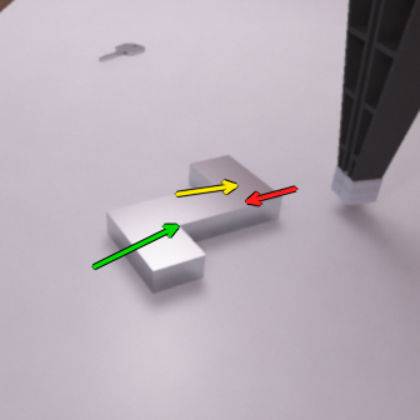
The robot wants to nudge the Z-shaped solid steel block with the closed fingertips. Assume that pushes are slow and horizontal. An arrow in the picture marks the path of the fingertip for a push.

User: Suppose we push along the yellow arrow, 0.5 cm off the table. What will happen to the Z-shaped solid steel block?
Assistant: It slides, and turns clockwise by about 20° (seen from above).
